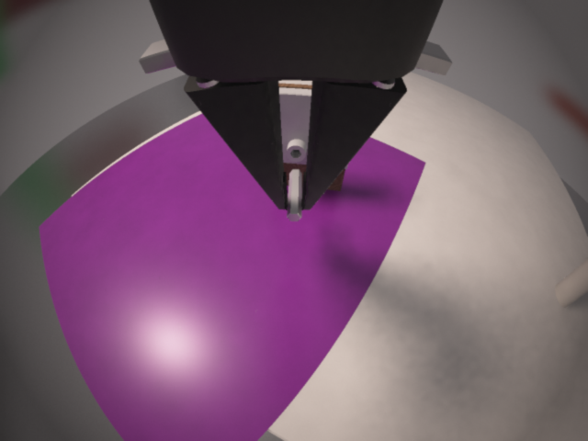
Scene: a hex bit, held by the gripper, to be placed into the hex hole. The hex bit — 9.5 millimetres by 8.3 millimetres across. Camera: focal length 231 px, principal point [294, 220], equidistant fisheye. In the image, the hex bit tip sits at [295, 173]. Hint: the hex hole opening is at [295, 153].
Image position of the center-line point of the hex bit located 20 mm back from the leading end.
[295, 190]

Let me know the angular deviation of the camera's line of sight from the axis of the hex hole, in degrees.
33

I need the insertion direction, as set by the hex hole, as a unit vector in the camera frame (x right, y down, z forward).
[0.11, -0.76, 0.65]

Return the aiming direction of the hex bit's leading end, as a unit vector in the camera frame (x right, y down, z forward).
[0.03, -0.76, 0.65]

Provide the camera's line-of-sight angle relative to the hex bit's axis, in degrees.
38

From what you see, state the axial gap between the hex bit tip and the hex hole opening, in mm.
29.0

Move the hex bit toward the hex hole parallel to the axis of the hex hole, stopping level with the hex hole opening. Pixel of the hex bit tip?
[299, 153]

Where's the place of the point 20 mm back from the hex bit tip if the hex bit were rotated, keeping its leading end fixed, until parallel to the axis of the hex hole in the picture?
[292, 190]

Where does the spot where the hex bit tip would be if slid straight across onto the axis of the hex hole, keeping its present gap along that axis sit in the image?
[292, 174]

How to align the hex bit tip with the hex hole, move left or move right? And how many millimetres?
2.7 mm left

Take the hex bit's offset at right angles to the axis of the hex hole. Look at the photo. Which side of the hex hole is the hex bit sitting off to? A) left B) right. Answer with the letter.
B

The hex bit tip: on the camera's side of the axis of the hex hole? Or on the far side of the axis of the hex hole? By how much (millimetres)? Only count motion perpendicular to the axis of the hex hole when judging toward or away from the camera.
1.4 mm to the camera's side

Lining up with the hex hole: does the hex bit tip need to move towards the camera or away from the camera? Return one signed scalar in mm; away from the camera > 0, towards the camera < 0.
+1.4

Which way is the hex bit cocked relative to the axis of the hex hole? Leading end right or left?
Left
